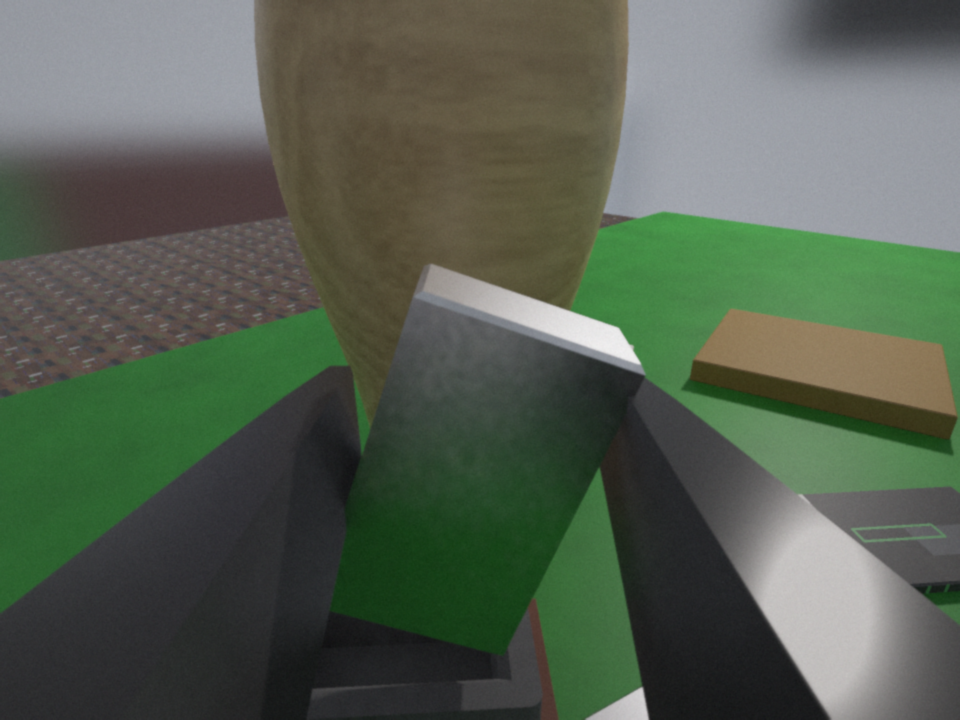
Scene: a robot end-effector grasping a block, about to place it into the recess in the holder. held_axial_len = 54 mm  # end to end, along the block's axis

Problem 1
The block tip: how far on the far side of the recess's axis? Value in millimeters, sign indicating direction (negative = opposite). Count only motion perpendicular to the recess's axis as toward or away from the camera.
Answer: -5
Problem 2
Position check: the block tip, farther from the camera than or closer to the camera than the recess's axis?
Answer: Closer
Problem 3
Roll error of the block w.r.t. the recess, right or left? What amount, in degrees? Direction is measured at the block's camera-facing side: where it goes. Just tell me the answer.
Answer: 4° left
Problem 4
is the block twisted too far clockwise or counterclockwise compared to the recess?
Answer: clockwise
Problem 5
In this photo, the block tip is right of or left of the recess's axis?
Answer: Right
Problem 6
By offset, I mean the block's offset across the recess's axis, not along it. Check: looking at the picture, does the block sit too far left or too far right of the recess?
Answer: Too far right
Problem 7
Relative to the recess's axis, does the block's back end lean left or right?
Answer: Right
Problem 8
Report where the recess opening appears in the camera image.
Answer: (397, 627)
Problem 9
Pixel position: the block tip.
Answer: (413, 598)
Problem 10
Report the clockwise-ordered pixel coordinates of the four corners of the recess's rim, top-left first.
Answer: (309, 590), (489, 582), (498, 670), (285, 682)
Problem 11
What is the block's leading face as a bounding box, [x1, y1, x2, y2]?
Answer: [318, 547, 496, 653]
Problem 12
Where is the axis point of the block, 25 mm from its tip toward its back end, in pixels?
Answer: (461, 481)
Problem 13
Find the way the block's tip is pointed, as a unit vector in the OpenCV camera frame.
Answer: [-0.33, 0.87, 0.37]
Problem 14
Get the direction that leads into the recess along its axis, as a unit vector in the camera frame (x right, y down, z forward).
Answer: [0.00, 0.91, 0.41]
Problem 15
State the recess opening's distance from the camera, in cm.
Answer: 12.1 cm
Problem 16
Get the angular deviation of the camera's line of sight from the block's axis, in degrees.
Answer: 46
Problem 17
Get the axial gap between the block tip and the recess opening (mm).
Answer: 12
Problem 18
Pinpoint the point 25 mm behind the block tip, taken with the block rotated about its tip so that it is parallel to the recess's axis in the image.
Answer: (406, 475)
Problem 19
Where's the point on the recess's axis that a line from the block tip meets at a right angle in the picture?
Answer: (393, 579)
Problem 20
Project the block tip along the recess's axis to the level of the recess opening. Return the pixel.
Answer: (416, 647)
